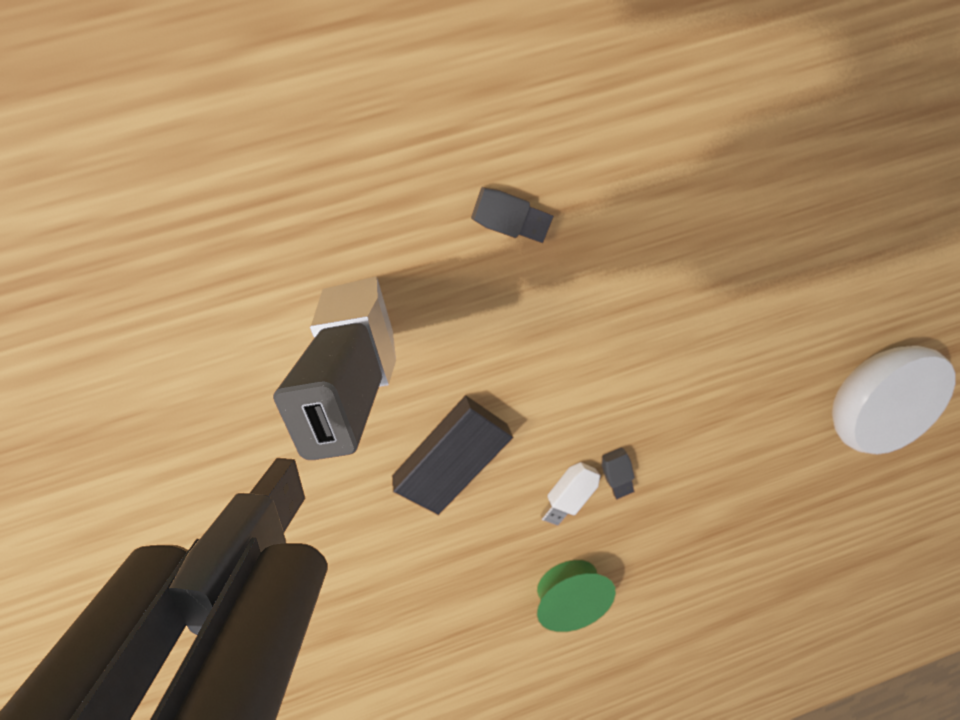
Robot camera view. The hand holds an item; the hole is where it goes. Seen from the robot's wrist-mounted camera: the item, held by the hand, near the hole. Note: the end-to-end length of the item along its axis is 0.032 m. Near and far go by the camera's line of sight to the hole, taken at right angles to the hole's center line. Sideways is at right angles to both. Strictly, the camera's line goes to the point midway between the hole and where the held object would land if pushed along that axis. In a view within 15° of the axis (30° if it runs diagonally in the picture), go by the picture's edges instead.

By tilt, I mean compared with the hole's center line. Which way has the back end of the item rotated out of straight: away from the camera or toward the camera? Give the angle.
Away from the camera, 5.6°

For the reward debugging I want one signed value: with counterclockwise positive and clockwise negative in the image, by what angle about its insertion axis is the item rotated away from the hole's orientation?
-9.6°

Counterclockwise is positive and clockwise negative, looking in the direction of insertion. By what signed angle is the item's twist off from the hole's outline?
-9.6°

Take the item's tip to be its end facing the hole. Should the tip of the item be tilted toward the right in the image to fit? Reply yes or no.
no

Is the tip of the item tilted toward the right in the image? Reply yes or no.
yes

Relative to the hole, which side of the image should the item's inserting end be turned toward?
Left
